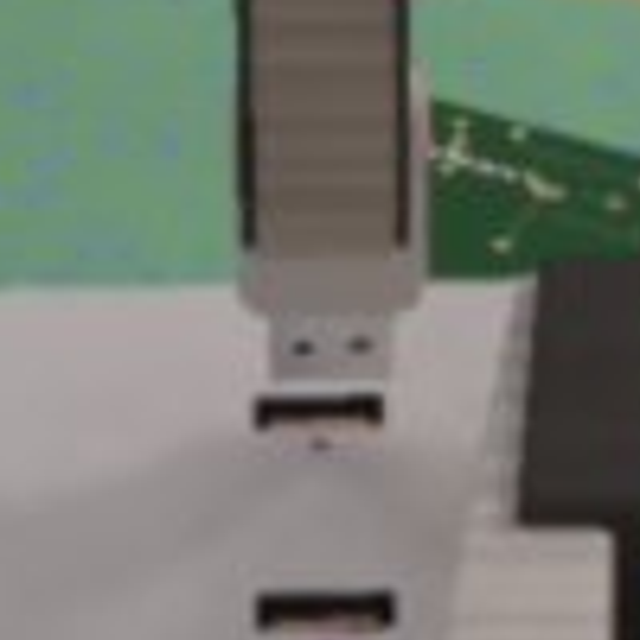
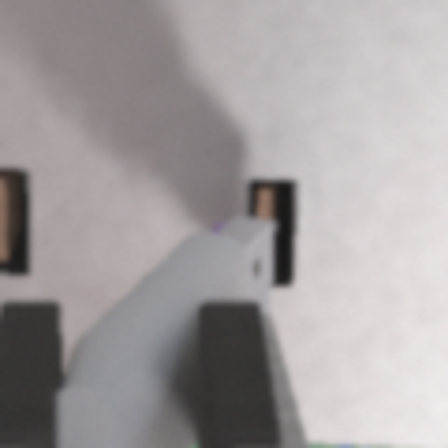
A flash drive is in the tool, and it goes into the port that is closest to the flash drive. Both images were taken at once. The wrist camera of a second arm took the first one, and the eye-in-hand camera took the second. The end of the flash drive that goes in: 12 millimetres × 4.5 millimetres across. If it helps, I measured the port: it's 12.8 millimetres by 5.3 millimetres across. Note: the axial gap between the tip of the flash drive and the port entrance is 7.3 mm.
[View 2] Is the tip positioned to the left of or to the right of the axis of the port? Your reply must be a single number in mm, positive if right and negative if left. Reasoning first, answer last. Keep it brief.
Tip at (252, 270), port at (271, 233)
Gap along the axis ≈ 7.3 mm
Pushed straight in, it lands at (256, 244)
Its miss has a component of 13.9 px left
Scale that way ≈ 9.11 px/mm
Offset = 13.9 / 9.11 = 1.5 mm
So: -1.5

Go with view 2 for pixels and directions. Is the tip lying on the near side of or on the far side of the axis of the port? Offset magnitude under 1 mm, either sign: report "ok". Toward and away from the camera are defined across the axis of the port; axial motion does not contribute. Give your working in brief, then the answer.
View 2: tip at (252, 270), port at (271, 233)
View 1: tip at (332, 363), port at (318, 411)
Let g be the gap along the axis, d the offset away from view 2's camera, and s the offset to the right in view 2
s ≈ -1.5 mm
In view 2 it looks 4.1 mm out along the axis: 0.37 g + 0.93 d + 0.01 s = 4.1
In view 1 it looks 4.7 mm out along the axis: 0.78 g - 0.05 d + 0.62 s = 4.7
Solving: g = 7.3 mm, d = 1.5 mm
So: Far side

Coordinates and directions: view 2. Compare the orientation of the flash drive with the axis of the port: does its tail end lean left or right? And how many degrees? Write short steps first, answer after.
Tip at (252, 270)
30 mm back along its center line: (147, 383)
If it were straight, that would be at (234, 396)
The difference has a component of 88.1 px left
At about 10.85 px/mm, that's 88.1 / 10.85 = 8.1 mm
Its tail end leans asin(8.1 / 30) = 16° that way, so its tip points right
So: Left, 16°
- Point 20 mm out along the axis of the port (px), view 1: (316, 248)
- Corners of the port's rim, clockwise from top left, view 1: (253, 396), (382, 394), (384, 427), (253, 430)
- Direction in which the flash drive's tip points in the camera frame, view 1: [-0.07, 0.62, 0.78]
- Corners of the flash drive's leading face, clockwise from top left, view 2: (234, 214), (274, 220), (270, 324), (231, 318)
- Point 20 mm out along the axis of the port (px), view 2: (262, 307)
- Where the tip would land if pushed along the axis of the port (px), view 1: (332, 422)

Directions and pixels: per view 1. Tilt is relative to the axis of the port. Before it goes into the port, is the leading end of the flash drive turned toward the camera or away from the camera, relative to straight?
away

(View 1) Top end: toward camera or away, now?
toward
